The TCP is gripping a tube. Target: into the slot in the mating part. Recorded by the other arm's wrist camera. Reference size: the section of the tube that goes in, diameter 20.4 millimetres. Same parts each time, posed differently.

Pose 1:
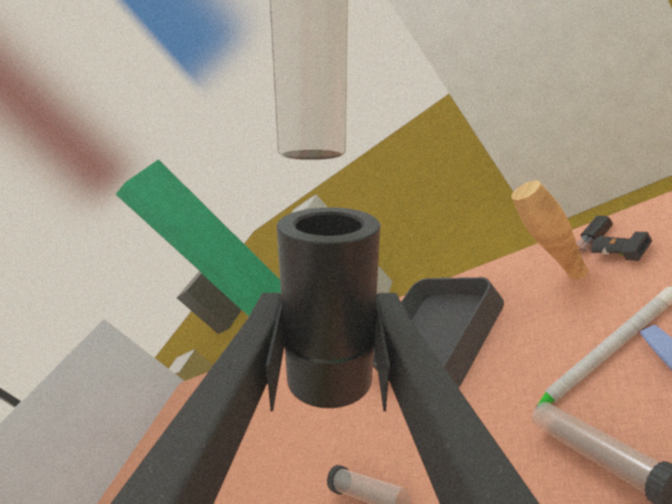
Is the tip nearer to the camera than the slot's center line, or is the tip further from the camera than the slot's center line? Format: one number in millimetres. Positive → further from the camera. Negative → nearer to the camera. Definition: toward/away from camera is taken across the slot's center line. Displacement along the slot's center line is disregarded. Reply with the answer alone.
+2
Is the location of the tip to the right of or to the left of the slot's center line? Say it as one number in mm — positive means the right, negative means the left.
-5
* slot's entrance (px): x=328, y=222
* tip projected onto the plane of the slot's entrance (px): x=313, y=220
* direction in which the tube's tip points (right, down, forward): [0.00, 0.91, 0.41]

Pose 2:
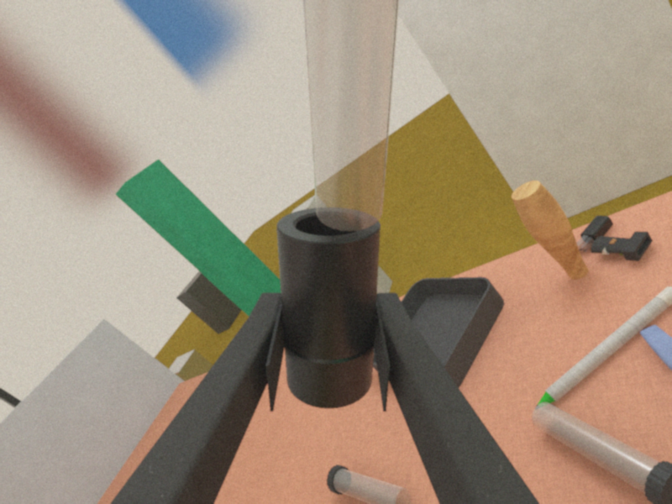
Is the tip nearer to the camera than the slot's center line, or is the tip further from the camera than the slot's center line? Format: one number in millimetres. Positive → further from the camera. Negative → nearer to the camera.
-1
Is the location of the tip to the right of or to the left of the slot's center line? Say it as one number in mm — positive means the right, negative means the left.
+6
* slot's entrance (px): x=328, y=222
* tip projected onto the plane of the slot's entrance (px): x=348, y=223
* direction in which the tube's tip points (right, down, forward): [0.02, 0.72, 0.69]

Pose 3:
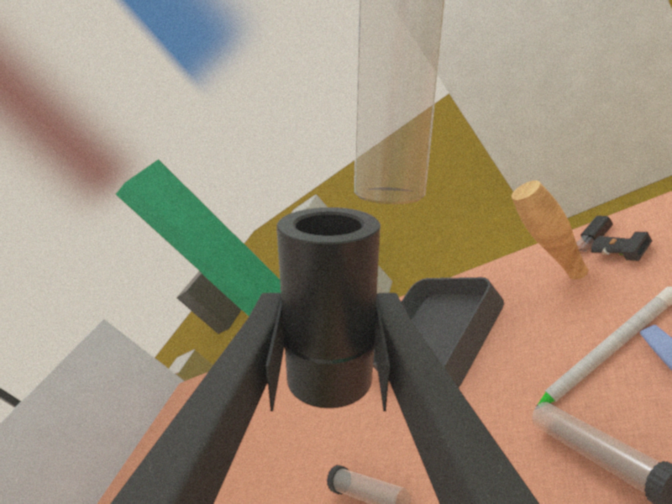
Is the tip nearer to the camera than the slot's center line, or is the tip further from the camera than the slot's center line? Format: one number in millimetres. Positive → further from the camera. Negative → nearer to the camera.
-5
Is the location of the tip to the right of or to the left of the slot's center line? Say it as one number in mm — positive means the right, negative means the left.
+18
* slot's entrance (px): x=328, y=222
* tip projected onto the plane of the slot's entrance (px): x=387, y=229
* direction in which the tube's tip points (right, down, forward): [0.00, 0.91, 0.42]
